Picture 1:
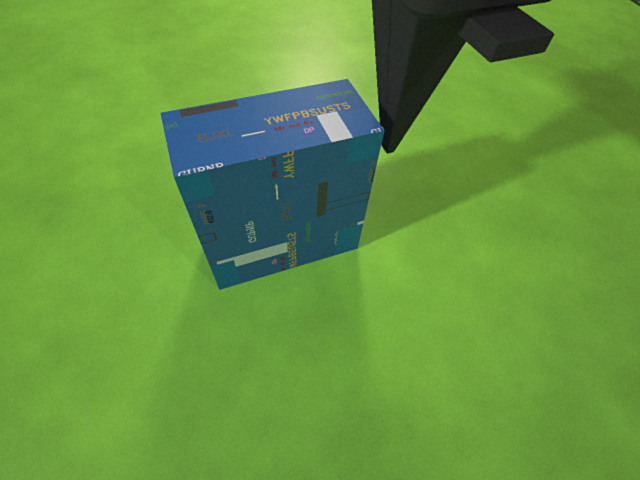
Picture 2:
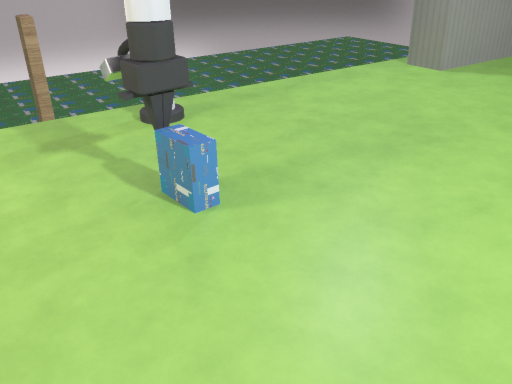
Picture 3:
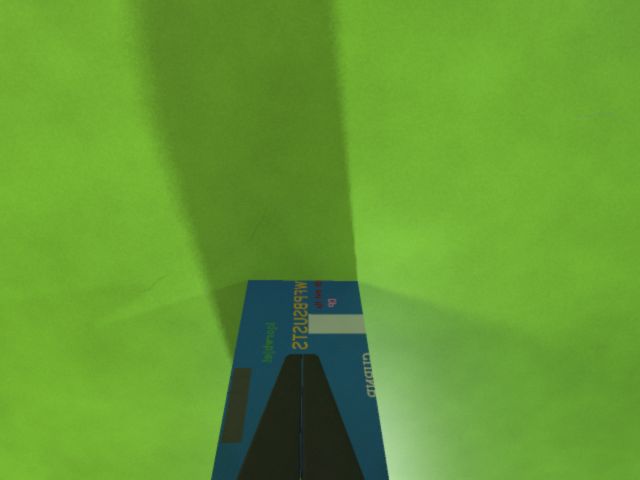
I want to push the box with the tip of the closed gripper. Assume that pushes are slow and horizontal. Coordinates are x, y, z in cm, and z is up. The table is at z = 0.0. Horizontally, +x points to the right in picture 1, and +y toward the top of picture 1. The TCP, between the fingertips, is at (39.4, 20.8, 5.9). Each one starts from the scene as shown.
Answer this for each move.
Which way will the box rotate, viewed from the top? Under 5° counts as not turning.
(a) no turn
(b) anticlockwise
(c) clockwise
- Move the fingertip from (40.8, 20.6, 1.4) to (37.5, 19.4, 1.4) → a
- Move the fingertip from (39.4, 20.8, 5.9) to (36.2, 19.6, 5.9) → a
